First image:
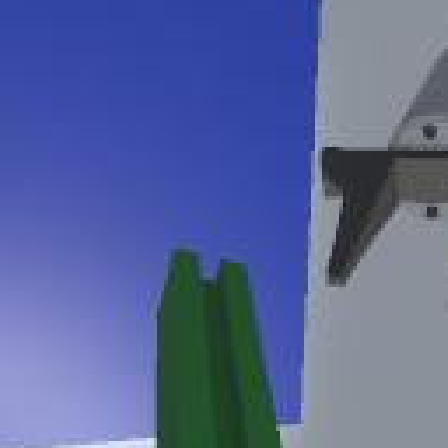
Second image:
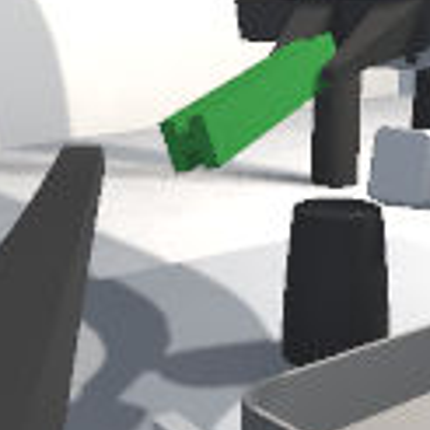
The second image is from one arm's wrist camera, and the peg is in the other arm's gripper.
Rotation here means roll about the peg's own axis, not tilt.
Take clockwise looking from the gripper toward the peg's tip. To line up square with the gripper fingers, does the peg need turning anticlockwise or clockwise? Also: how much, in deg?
anticlockwise, 14°

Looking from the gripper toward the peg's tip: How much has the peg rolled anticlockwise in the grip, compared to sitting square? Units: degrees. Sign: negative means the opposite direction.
-14

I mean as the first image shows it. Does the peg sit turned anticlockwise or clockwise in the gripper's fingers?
clockwise

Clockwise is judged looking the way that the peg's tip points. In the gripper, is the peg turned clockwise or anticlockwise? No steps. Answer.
clockwise
